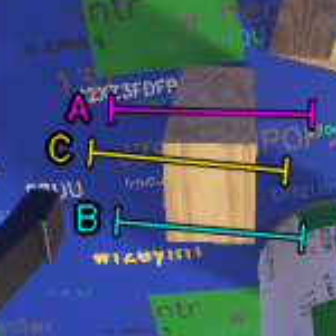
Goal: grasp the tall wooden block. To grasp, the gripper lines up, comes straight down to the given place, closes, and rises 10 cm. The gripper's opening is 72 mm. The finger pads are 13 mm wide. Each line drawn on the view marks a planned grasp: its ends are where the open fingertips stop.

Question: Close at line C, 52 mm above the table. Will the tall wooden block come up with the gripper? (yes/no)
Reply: yes
